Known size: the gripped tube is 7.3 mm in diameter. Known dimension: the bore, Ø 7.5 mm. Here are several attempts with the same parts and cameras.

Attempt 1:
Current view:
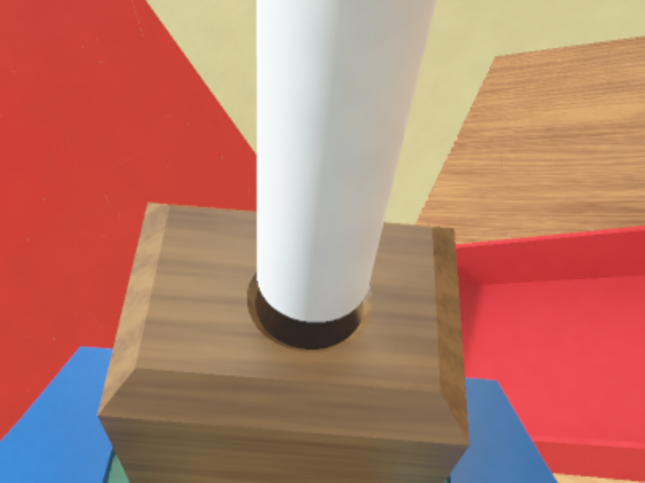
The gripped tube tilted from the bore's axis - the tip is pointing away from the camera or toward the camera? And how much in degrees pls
0°
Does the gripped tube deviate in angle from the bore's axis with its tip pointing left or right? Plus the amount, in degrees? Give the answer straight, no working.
0°
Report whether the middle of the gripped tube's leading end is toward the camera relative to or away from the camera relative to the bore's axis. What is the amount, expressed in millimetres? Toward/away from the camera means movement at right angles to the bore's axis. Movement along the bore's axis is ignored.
0.0 mm
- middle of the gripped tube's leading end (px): x=313, y=275
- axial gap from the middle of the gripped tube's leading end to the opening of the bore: 2.5 mm

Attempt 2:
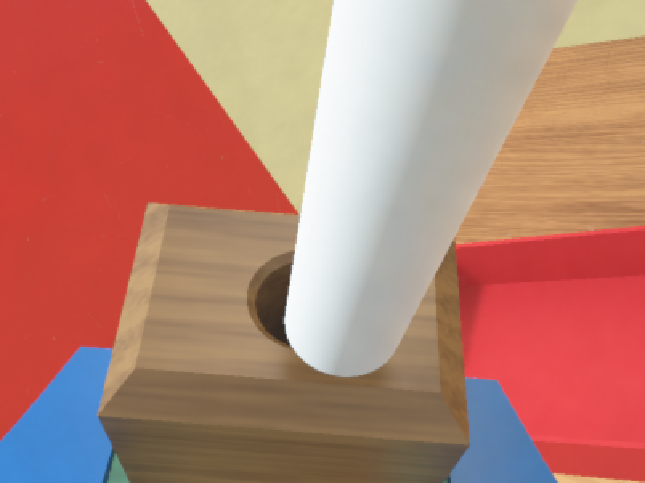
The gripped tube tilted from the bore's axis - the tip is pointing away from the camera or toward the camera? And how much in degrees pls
away, 5°
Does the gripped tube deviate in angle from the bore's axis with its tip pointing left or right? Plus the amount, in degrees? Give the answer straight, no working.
left, 3°
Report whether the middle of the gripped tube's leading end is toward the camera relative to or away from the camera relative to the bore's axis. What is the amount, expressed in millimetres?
toward, 3.4 mm
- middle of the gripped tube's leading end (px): x=343, y=323
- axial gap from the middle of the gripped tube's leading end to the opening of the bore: 2.6 mm

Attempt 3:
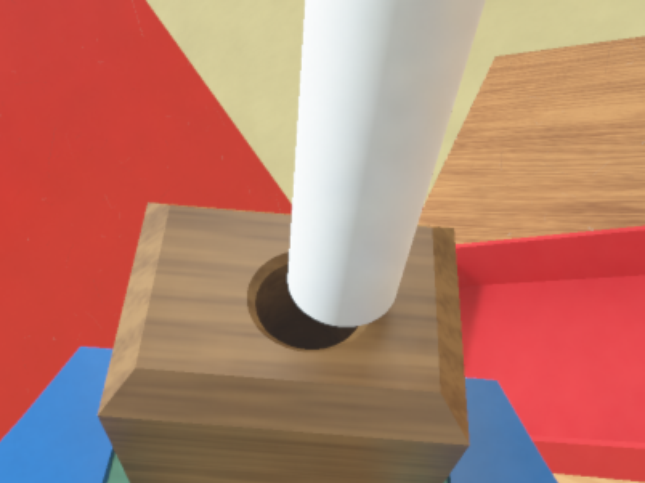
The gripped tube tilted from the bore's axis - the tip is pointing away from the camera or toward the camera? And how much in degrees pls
0°
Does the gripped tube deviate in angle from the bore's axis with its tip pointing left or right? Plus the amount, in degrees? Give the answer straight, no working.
0°
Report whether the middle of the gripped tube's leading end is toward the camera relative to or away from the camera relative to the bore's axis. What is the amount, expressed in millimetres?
away, 0.5 mm
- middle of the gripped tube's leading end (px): x=342, y=281
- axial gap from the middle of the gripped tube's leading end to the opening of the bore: 1.7 mm

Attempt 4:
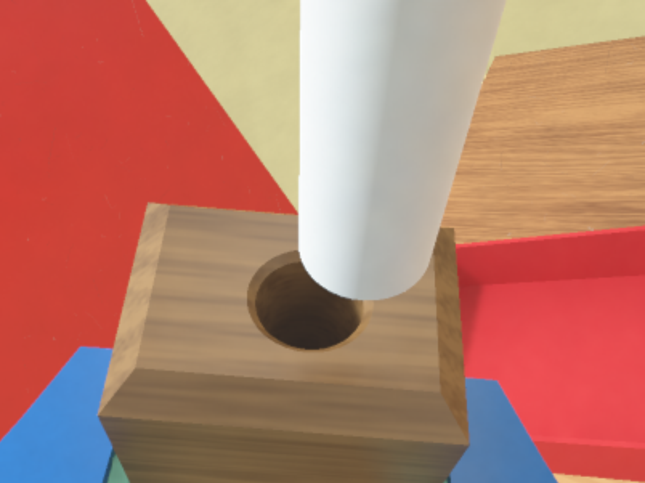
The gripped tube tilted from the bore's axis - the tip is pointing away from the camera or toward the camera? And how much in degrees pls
away, 3°
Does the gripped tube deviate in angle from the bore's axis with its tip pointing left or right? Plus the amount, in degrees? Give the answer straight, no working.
right, 3°
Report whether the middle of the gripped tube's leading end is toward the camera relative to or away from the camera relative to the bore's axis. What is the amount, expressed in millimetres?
toward, 2.2 mm
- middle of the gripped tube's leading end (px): x=365, y=245
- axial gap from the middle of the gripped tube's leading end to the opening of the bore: 8.5 mm

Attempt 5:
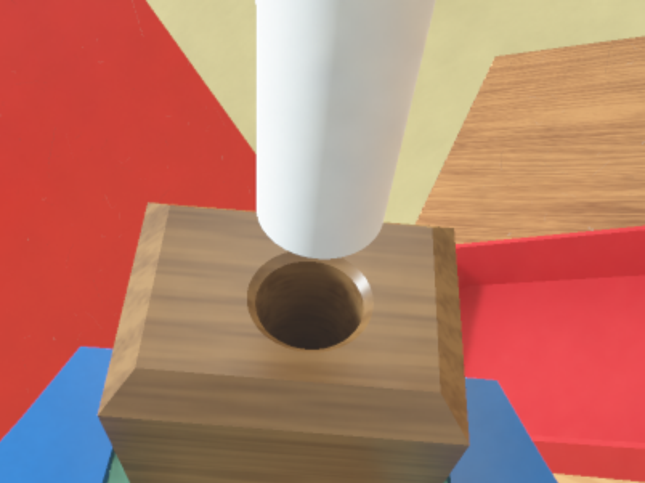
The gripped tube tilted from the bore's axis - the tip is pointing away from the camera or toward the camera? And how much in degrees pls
0°
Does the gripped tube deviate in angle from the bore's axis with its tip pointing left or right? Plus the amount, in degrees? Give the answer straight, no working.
0°
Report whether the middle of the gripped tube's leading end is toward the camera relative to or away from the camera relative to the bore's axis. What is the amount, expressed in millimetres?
0.0 mm
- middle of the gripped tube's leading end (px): x=320, y=209
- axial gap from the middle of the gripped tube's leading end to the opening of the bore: 8.5 mm

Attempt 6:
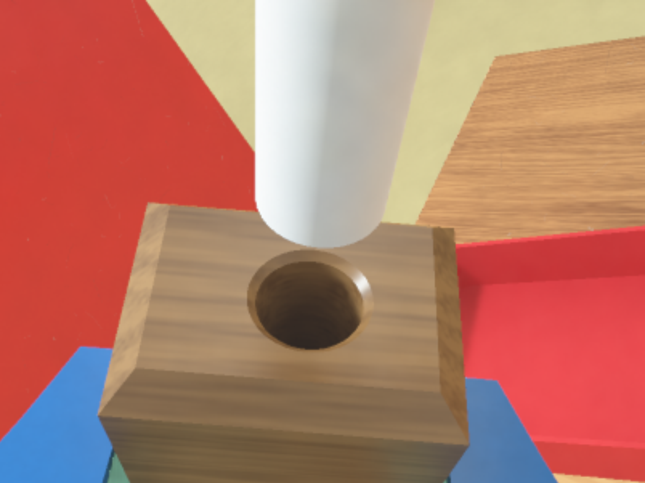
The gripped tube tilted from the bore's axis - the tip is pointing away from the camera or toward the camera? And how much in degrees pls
0°
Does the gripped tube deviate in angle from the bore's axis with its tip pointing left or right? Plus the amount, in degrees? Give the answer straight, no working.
0°
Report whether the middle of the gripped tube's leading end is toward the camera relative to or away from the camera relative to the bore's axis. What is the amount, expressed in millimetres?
0.0 mm
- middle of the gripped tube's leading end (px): x=321, y=197
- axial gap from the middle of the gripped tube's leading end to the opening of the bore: 9.3 mm

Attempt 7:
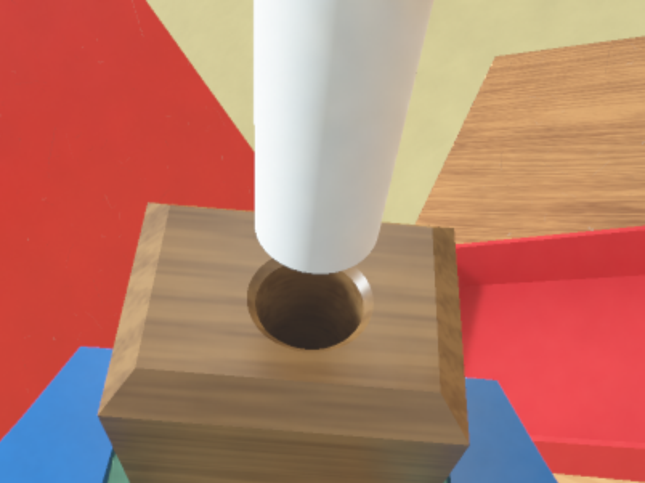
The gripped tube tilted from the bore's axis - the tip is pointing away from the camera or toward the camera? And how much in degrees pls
0°
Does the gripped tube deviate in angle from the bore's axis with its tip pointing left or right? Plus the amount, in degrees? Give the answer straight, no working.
0°
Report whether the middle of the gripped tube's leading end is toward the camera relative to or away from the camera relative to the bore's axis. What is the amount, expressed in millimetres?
0.0 mm
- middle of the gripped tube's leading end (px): x=316, y=224
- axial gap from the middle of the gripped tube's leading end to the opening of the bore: 7.2 mm

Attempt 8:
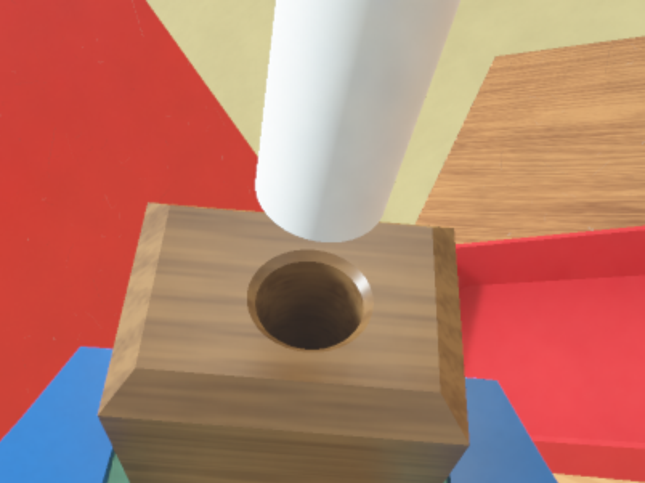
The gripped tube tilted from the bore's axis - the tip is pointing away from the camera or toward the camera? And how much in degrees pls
0°
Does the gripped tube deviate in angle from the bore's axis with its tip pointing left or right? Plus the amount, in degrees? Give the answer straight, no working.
left, 5°
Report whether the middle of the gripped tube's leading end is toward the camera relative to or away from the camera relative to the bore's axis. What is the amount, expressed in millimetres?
0.0 mm
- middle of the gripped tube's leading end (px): x=321, y=190
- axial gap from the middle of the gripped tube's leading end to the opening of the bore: 9.9 mm
